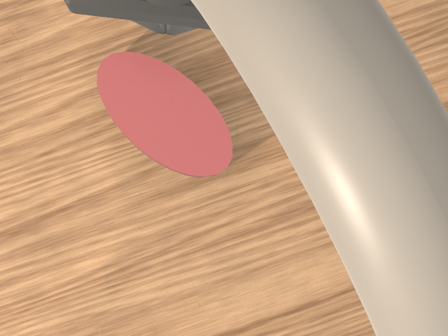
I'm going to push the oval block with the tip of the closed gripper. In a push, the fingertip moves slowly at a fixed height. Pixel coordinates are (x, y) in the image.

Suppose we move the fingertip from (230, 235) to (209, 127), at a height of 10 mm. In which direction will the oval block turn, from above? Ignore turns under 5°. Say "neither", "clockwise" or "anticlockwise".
anticlockwise
